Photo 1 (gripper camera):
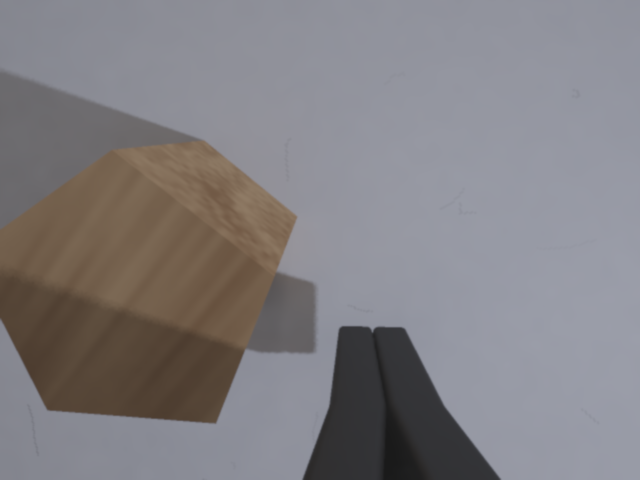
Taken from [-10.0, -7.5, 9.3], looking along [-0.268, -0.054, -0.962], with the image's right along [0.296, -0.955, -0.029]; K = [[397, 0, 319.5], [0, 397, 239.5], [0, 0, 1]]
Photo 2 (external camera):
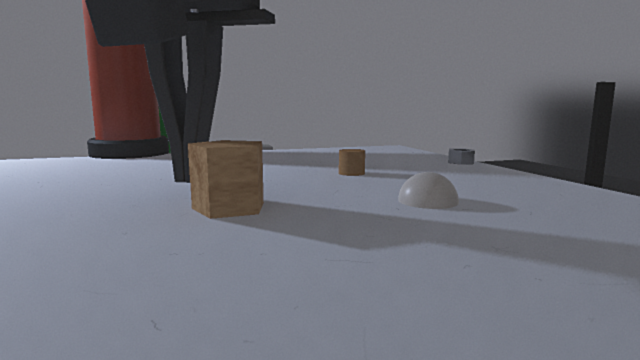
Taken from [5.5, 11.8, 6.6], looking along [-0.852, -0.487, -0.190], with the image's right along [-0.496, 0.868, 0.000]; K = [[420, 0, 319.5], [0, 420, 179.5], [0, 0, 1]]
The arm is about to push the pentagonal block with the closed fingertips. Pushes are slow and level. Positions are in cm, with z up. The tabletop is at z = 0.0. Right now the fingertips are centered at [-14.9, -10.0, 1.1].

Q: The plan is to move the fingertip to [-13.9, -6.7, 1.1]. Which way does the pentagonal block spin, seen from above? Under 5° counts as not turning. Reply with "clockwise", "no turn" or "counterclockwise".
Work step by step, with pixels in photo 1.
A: The push goes from [370, 364] to [243, 285].
In photo 1, it goes mostly left.
The center of mass is at [174, 265]. Projected to the push's height, it's at [190, 252].
The push's line passes through the center of mass.
Pushing left, through the center of mass, slides it with almost no turn.
Answer: no turn

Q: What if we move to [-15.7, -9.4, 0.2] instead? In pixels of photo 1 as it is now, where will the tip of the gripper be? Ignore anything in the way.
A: [334, 363]

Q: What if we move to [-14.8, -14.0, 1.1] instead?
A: [525, 407]
